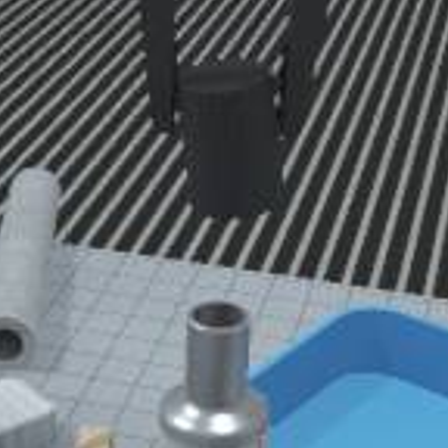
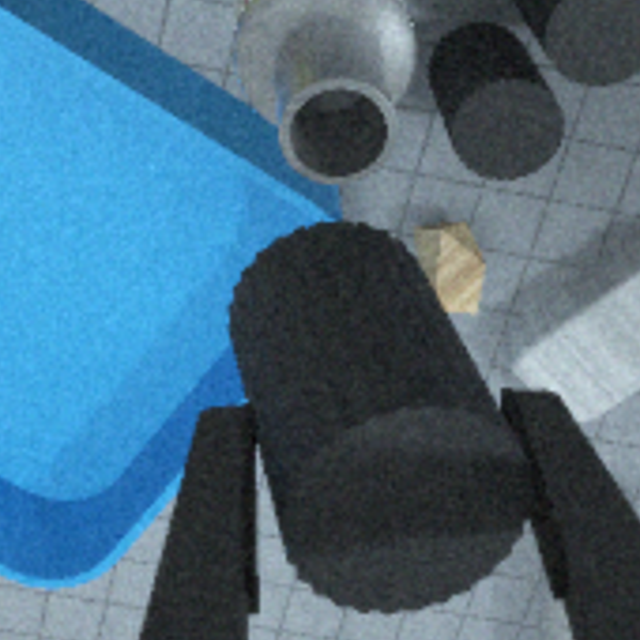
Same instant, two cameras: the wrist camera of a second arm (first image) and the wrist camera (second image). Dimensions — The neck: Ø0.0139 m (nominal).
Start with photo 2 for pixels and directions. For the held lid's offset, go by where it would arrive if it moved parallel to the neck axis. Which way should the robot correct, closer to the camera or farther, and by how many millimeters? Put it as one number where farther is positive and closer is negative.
-7.1 mm

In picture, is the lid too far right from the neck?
No

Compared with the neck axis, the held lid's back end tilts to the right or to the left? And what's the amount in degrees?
8.7° right

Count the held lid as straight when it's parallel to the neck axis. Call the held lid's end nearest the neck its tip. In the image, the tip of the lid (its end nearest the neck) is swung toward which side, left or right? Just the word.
left
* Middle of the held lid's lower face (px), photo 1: (237, 199)
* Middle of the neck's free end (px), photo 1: (219, 315)
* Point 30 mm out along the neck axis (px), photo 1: (225, 188)
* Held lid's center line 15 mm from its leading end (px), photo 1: (230, 134)
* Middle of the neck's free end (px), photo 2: (338, 133)
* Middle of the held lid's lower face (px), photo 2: (328, 309)
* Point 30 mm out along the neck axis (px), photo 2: (363, 276)
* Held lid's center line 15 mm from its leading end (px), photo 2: (366, 404)
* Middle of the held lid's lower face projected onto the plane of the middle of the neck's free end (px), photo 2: (313, 191)
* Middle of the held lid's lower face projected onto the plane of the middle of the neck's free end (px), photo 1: (232, 299)
